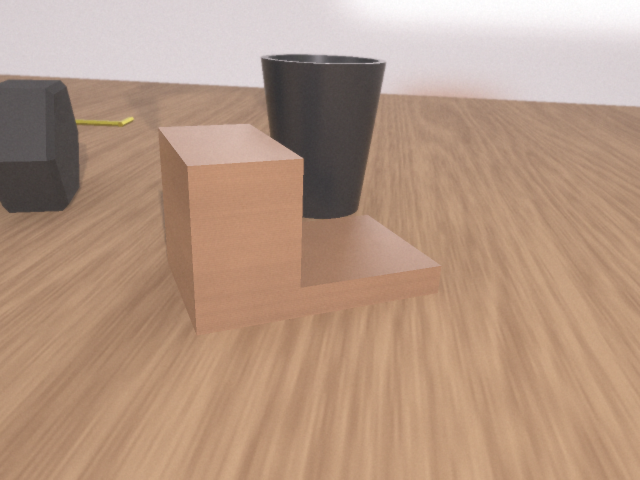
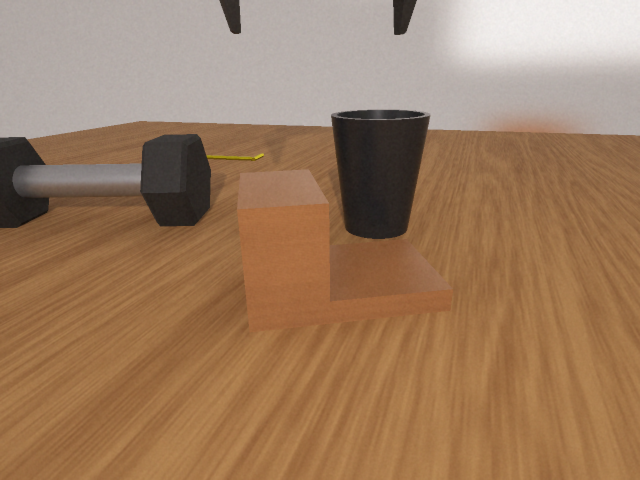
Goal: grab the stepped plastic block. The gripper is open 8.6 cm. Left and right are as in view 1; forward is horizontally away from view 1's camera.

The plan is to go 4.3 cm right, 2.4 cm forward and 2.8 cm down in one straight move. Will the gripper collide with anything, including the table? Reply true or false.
false
